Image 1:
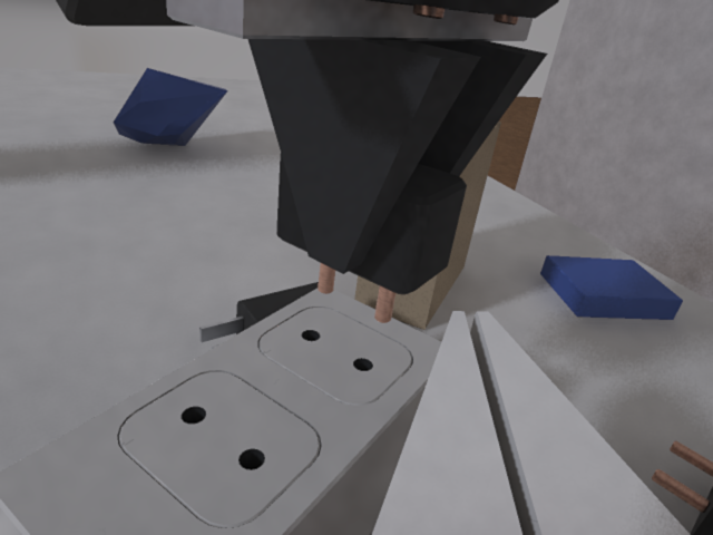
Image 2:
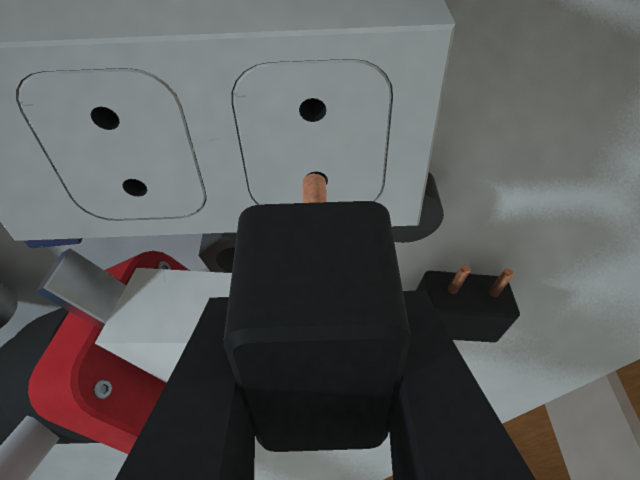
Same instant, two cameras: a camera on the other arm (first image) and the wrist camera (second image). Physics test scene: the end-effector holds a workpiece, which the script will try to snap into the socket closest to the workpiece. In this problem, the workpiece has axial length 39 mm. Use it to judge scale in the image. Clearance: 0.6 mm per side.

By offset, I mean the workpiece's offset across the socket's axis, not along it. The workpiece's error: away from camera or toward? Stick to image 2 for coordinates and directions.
Away from the camera.
